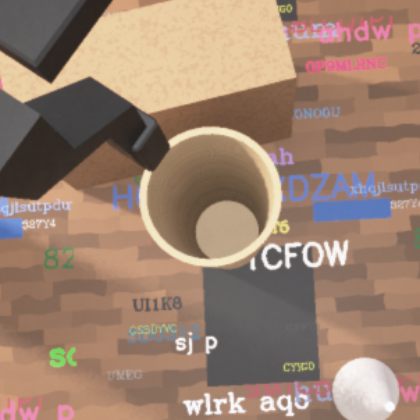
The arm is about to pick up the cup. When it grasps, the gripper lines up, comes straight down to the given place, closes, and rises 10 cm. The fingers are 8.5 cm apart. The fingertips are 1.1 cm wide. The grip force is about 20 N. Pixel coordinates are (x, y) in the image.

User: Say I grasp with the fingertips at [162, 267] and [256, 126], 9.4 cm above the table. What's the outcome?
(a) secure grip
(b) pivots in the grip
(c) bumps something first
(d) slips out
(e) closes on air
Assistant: a
